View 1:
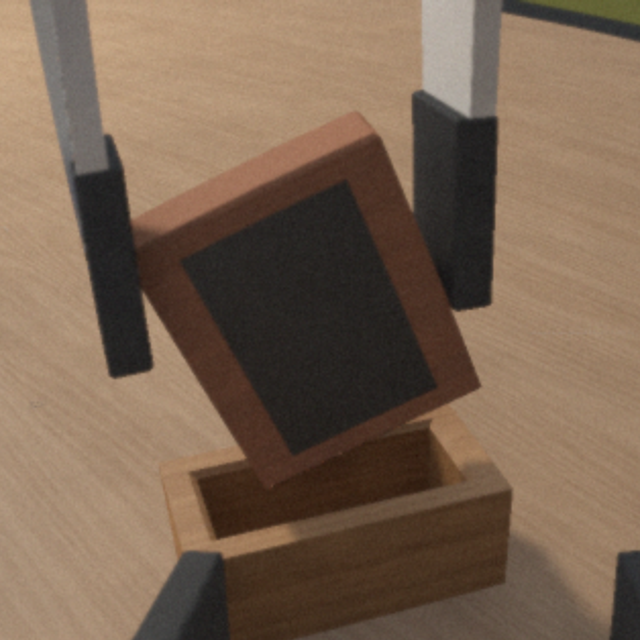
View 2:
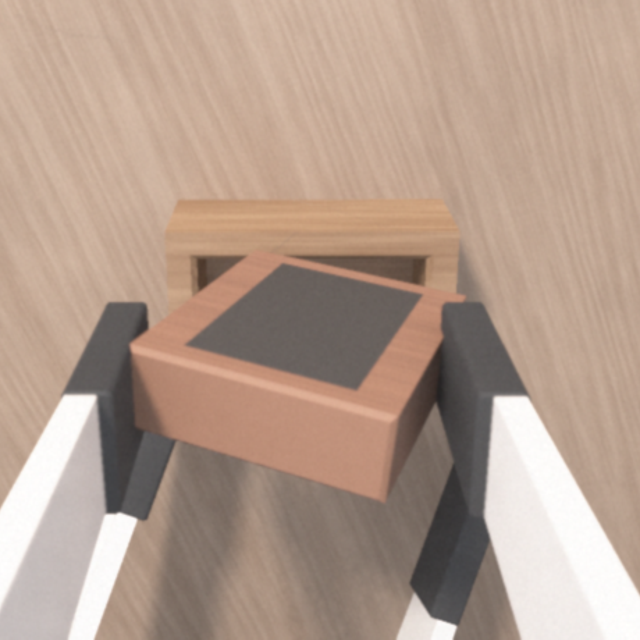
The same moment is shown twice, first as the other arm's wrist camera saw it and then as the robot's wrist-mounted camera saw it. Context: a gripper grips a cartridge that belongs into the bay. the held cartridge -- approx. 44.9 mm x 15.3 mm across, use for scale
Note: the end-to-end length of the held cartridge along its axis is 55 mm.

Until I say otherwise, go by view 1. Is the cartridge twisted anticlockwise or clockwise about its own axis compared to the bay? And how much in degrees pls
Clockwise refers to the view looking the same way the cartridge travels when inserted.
clockwise, 6°
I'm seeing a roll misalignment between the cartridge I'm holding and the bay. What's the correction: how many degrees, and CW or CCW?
6° CCW
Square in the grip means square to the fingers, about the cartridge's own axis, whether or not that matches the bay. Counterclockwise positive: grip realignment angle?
+6°
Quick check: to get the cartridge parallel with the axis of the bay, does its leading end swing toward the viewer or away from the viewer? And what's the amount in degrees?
toward, 5°
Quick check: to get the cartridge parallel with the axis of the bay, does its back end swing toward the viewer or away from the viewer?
away
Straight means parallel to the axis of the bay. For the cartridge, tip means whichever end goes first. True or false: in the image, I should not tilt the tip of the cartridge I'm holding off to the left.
False
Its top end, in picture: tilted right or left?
left
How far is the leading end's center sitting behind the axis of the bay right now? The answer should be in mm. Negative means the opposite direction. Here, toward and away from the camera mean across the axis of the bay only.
6
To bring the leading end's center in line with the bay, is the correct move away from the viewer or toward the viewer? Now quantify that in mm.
toward, 6 mm
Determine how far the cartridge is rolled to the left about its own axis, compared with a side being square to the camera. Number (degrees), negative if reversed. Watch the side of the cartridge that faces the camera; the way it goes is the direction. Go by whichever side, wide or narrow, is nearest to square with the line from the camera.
2
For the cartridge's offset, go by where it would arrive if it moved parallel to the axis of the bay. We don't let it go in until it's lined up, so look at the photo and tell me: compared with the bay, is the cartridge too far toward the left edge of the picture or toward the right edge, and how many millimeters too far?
Toward the right edge, 7 mm
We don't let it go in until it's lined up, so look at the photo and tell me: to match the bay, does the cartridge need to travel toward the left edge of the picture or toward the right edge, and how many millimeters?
Toward the left edge, 7 mm
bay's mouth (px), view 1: [329, 475]
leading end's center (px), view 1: [365, 419]
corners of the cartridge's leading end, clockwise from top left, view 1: [261, 447], [455, 354], [477, 389], [271, 487]
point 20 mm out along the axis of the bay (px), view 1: [324, 387]
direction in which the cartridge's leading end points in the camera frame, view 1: [0.35, 0.66, 0.67]
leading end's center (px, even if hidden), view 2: [354, 304]
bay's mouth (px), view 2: [311, 303]
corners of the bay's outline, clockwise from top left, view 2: [196, 260], [427, 260], [422, 345], [199, 345]
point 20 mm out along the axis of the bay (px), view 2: [312, 342]
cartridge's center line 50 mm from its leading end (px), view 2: [263, 409]
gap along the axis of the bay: 9 mm
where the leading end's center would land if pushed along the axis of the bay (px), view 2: [351, 289]
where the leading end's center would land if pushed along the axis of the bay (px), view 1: [366, 455]
